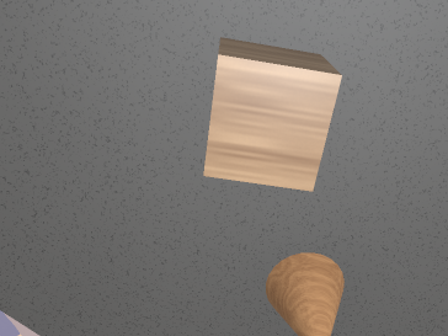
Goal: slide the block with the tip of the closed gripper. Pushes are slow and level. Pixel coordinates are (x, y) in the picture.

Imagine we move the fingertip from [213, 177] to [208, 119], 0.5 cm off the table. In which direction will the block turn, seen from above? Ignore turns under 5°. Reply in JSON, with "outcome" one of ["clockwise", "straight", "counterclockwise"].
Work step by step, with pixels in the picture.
In the picture, it goes mostly up.
The center of mass is at [265, 111]. Projected to the push's height, it's at [262, 100].
The push's line passes left of the center of mass.
Pushing up, left of the center of mass, turns it clockwise.
Answer: {"outcome": "clockwise"}
